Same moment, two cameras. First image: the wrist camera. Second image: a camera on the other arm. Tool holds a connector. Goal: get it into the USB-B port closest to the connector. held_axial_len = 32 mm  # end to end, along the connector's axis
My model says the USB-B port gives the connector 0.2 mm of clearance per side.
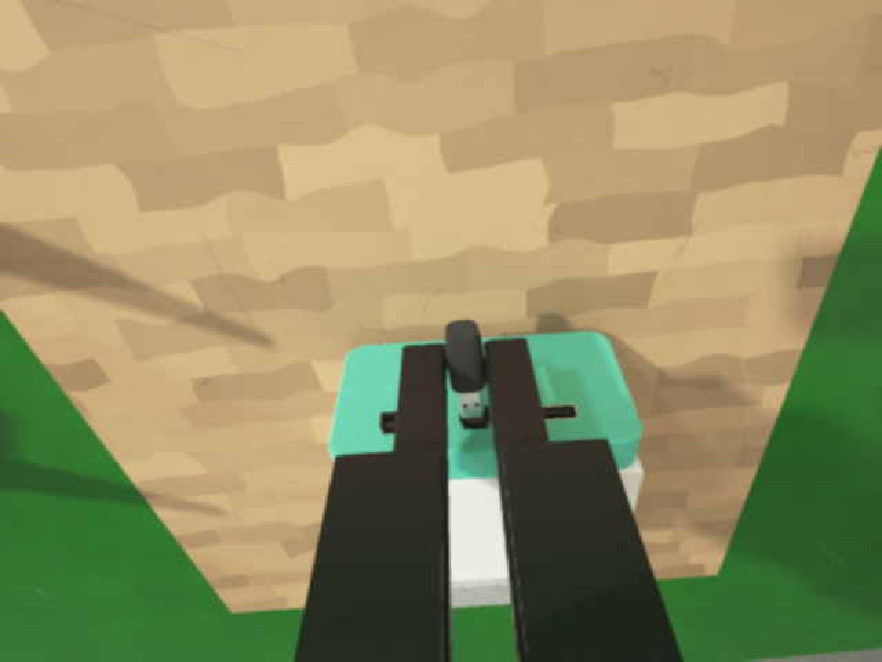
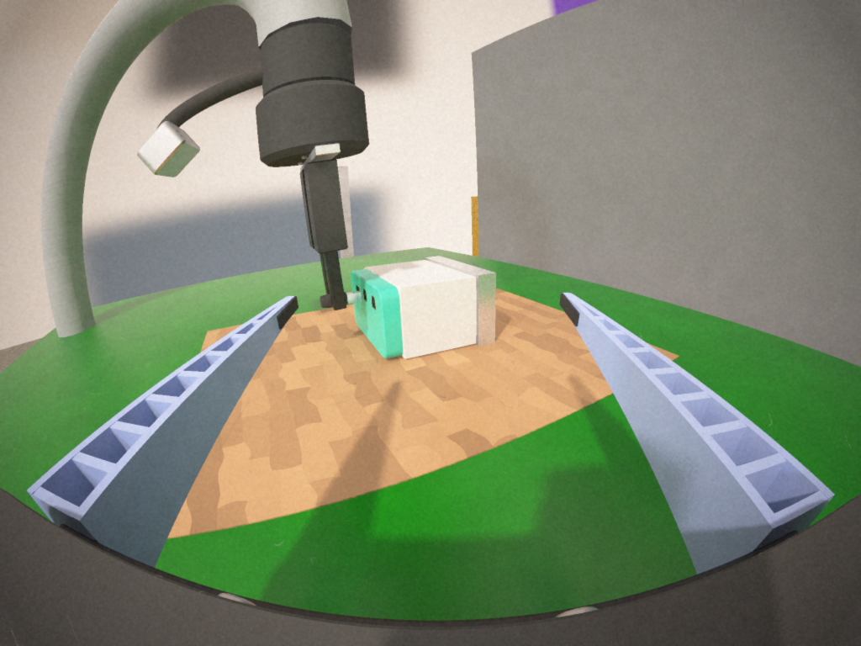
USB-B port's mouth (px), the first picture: [475, 417]
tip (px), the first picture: [471, 409]
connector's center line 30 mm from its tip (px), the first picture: [462, 336]
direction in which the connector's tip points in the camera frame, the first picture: [0.11, 0.77, 0.63]
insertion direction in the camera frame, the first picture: [0.06, 0.78, 0.62]
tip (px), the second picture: [360, 296]
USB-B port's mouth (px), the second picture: [365, 295]
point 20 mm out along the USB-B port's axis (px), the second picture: [340, 298]
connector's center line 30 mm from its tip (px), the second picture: [324, 301]
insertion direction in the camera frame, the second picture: [0.91, -0.17, 0.38]
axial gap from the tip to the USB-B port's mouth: 4.0 mm
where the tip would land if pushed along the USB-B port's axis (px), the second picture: [365, 295]
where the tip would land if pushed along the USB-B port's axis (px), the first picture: [472, 417]
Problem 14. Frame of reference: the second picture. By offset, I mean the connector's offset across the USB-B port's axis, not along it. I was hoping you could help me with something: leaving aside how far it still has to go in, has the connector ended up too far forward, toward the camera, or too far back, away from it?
forward
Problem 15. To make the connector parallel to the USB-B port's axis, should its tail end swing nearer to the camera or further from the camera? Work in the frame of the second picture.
further
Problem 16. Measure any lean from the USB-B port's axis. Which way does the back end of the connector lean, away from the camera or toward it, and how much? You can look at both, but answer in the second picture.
Toward the camera, 3 degrees.
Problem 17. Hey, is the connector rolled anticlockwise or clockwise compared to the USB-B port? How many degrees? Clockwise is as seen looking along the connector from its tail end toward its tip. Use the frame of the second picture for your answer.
0°
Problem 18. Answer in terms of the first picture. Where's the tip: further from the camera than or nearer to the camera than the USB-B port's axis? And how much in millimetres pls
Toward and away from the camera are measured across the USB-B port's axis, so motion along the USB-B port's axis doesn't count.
nearer, 0.1 mm
